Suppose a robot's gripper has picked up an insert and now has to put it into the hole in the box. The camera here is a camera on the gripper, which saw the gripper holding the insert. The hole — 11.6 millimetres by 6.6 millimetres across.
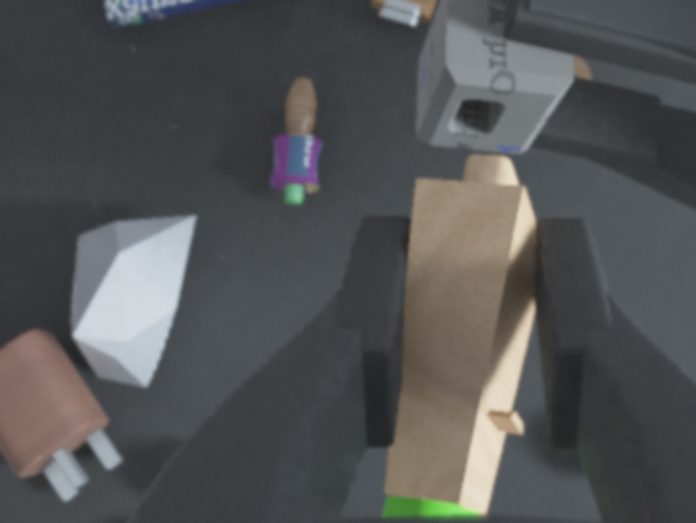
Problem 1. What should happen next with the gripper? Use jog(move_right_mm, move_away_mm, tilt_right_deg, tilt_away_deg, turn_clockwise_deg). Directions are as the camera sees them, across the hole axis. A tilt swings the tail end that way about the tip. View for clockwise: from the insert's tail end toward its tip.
jog(-2.7, 10.0, 9, 3, 24)

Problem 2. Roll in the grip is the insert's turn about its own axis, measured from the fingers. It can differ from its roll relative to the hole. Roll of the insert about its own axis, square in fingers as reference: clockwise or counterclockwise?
counterclockwise

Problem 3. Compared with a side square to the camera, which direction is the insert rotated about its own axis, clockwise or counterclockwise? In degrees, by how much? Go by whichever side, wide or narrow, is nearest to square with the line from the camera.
counterclockwise, 14 degrees
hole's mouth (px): (476, 117)
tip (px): (494, 173)
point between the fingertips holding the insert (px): (474, 259)
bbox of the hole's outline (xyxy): [447, 98, 506, 135]
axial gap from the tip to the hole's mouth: 13 mm
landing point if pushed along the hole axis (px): (494, 87)
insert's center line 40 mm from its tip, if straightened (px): (492, 464)
